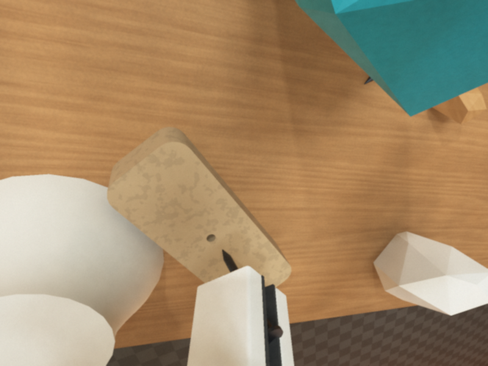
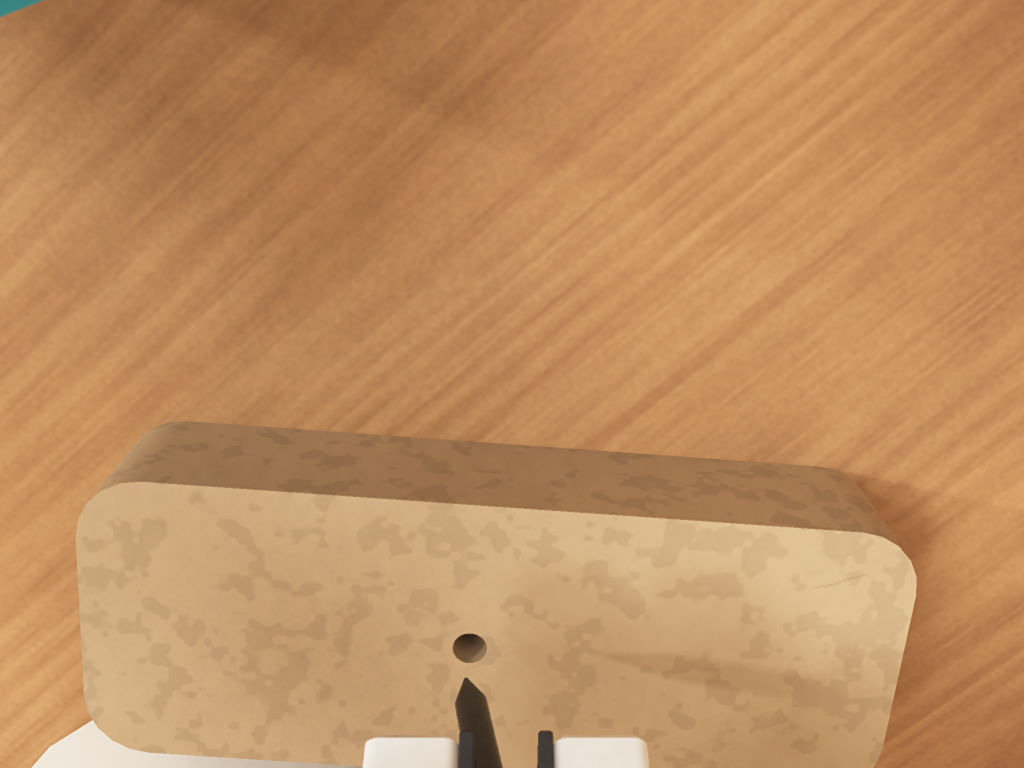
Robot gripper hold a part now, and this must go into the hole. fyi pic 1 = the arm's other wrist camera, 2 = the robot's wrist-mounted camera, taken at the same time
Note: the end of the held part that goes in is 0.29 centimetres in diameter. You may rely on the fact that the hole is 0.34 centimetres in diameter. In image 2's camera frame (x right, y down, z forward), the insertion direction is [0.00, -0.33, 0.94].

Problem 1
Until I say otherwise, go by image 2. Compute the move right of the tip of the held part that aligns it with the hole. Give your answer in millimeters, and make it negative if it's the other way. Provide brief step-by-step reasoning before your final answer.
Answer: Leading end at [465, 679], hole at [469, 648]
Gap along the axis ≈ 9.4 mm
Pushed straight in, it lands at [469, 624]
Its miss has a component of 1.6 px left
Scale that way ≈ 10.09 px/mm
Offset = 1.6 / 10.09 = 0.2 mm
=> +0.2

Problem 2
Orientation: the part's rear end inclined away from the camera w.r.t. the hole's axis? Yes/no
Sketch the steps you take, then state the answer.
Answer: If it were straight, the part would be seen about 34° from end-on
It's seen about 30° from end-on
Its rear end leans 34 - 30 = 4° toward the camera, so its leading end points away from the camera
=> No

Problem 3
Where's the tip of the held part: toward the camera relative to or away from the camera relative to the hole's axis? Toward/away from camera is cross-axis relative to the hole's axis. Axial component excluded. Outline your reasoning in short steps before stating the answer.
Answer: Image 2: leading end at [465, 679], hole at [469, 648]
Image 1: leading end at [222, 249], hole at [211, 238]
Let g be the gap along the axis, d the offset away from image 2's camera, and s the offset to the right in image 2
s ≈ -0.2 mm
In image 2 it looks 2.8 mm out along the axis: 0.53 g + 0.85 d = 2.8
In image 1 it looks 2.4 mm across the axis (right is positive): -0.92 d + 0.38 s = 2.4
Solving: g = 9.6 mm, d = -2.7 mm
=> Toward
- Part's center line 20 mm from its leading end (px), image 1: [248, 294]
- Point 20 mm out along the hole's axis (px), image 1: [223, 276]
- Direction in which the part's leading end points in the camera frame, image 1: [-0.43, -0.48, 0.77]
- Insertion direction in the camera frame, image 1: [-0.29, -0.44, 0.85]
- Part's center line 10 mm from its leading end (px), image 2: [478, 740]
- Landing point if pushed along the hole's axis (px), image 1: [216, 233]

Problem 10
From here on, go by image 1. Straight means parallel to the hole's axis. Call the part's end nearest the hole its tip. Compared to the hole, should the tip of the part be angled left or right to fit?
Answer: Right.

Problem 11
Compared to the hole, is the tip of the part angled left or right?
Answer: Left.
